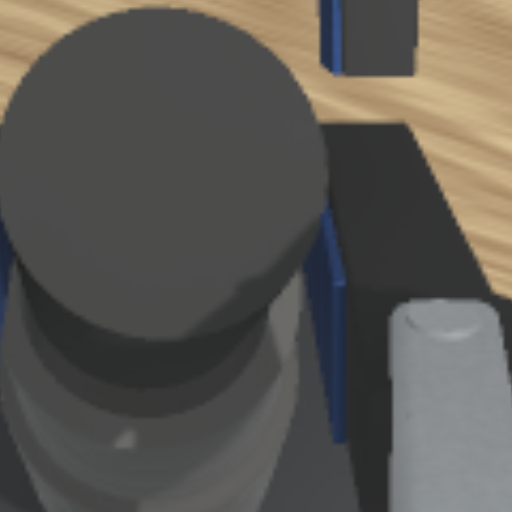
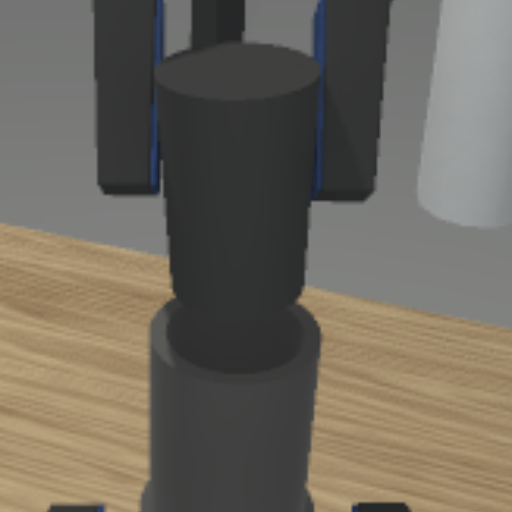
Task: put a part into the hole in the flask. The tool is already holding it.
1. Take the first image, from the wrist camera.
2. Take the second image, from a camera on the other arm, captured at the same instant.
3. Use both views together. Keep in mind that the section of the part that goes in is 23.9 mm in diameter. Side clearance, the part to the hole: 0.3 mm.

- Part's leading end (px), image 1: (143, 262)
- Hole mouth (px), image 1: (144, 286)
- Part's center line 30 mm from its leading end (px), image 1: (156, 190)
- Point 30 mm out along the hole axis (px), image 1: (141, 210)
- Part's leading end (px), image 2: (237, 283)
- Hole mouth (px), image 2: (235, 331)
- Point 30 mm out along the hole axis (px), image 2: (242, 178)
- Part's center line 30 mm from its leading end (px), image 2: (237, 117)
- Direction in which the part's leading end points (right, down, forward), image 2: [0.04, 0.86, 0.51]
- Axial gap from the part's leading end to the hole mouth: 1.0 cm
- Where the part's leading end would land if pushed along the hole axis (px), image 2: (235, 331)
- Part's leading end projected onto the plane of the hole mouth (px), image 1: (144, 285)
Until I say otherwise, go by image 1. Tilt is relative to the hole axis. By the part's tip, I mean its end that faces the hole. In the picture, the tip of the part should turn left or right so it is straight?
right
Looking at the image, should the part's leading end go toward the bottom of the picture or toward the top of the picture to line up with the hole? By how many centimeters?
0.0 cm
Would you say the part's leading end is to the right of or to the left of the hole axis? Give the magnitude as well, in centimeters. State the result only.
0.0 cm
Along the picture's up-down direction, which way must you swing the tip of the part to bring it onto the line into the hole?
Downward
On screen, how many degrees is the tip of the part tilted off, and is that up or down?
2°, up
